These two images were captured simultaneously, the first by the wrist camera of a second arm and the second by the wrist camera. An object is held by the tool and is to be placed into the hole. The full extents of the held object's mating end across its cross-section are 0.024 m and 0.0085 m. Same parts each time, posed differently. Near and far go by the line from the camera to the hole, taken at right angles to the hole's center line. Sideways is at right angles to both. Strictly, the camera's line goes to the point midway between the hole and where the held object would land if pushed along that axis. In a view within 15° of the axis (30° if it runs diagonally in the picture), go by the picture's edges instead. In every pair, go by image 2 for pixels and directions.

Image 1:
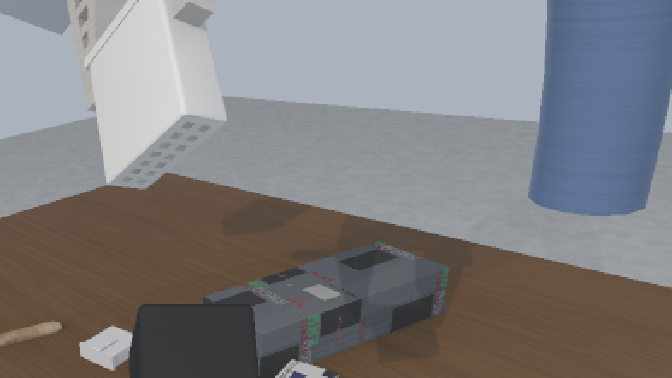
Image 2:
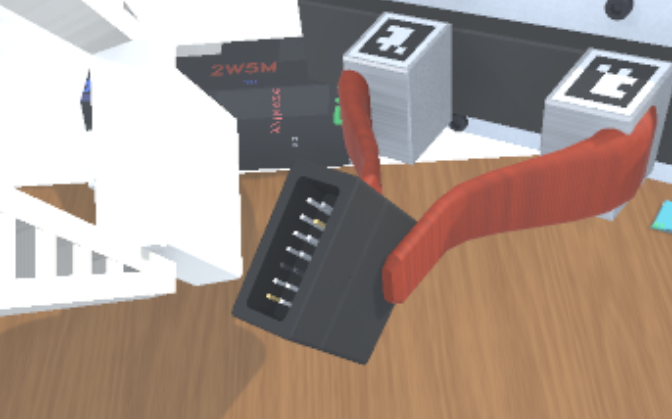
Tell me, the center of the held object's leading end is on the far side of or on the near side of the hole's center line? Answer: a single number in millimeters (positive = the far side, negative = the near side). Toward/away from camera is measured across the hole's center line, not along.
-1.6
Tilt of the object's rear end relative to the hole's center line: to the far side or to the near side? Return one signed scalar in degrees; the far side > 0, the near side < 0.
-6.9

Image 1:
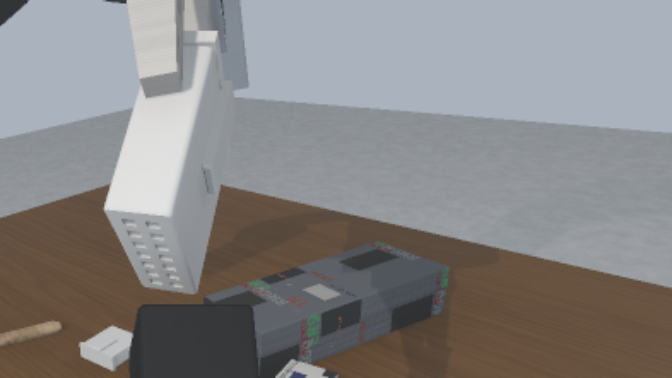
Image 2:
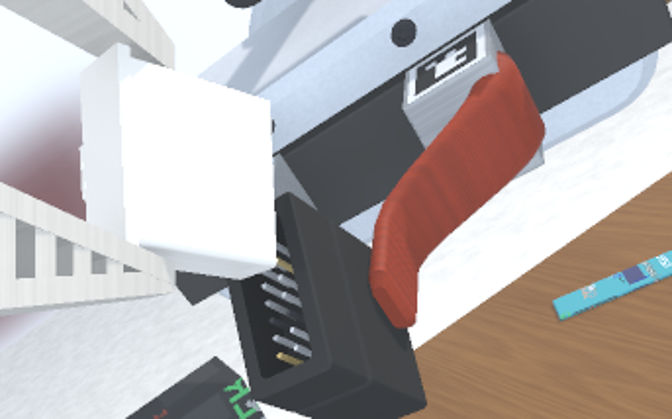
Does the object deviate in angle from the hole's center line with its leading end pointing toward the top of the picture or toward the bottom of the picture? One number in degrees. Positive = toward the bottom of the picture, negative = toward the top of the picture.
-13.4
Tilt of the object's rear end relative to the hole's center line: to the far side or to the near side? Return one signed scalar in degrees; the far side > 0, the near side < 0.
7.9
